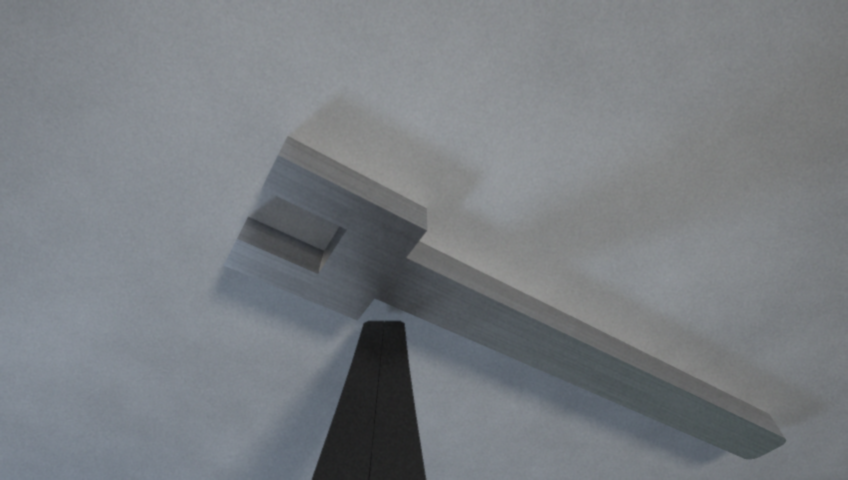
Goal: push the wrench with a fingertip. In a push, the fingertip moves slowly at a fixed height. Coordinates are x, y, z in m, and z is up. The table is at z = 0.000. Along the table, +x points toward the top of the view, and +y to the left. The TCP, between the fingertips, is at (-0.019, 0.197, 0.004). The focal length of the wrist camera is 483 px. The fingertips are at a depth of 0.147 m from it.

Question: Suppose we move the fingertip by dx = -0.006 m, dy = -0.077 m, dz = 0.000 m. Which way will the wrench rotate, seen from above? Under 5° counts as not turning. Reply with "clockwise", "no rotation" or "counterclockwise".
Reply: no rotation
